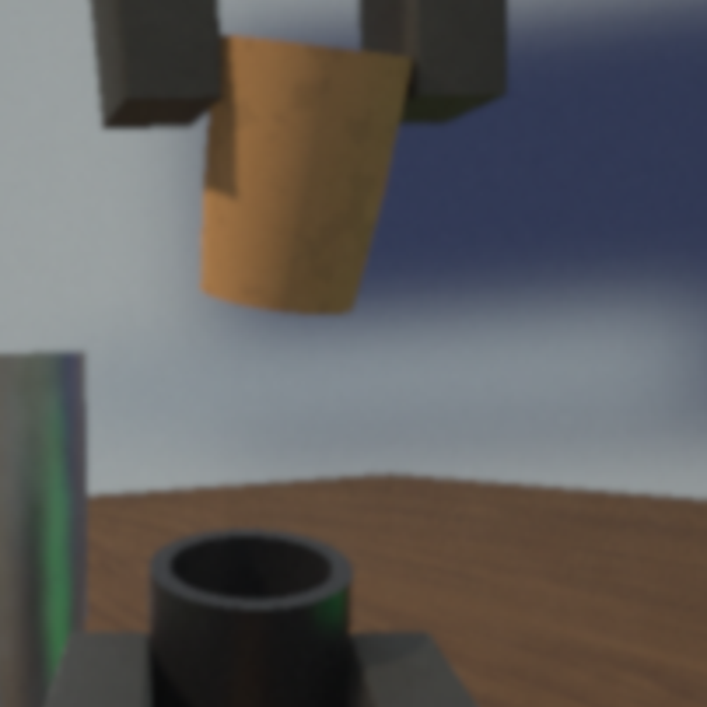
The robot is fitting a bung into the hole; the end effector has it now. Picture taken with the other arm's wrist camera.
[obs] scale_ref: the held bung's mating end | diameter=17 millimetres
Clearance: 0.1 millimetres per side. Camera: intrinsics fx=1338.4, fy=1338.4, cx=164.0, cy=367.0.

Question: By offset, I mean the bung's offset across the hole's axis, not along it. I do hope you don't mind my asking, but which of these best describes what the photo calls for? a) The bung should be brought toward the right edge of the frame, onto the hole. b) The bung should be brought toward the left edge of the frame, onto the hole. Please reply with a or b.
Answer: b

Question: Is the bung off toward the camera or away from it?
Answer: toward

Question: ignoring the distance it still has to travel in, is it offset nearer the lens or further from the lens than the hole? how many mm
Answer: nearer the lens, 5.9 mm

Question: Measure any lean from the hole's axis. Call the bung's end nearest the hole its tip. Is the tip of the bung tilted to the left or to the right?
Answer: The tip is tilted to the left.

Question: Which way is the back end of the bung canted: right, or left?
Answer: It's canted right.
